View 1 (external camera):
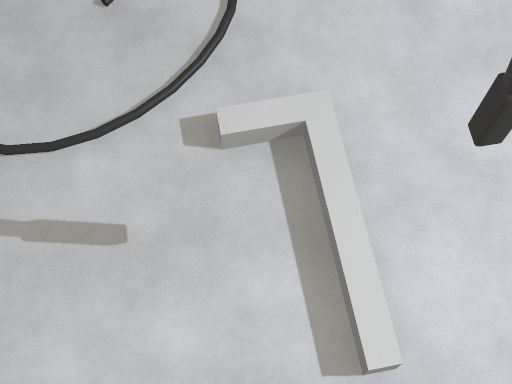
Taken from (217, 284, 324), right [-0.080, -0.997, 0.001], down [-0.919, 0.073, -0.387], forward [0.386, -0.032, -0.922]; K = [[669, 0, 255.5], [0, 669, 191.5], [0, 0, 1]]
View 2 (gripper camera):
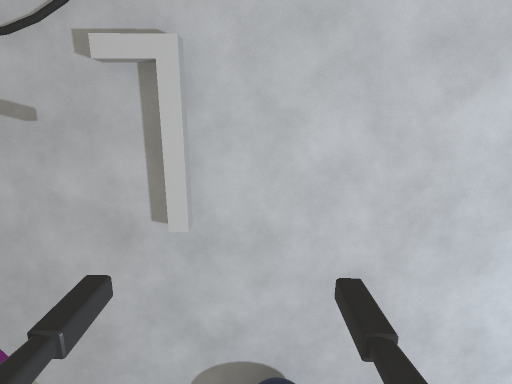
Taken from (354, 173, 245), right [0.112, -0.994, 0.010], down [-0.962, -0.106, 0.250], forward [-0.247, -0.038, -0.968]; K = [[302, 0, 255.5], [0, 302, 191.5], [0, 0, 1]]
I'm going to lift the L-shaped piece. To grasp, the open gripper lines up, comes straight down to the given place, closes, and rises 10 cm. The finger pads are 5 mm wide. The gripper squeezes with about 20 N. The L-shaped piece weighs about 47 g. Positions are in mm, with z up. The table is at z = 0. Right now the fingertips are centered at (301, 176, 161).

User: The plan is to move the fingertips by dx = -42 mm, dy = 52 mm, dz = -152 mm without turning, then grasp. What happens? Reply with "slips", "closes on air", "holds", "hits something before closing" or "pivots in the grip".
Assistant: holds

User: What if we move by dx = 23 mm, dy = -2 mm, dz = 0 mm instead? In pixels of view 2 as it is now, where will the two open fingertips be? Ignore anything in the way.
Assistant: (121, 217) and (356, 221)

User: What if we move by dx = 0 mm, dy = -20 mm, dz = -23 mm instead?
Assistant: (191, 258) and (369, 260)

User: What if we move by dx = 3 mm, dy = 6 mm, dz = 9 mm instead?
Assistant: (77, 292) and (325, 295)
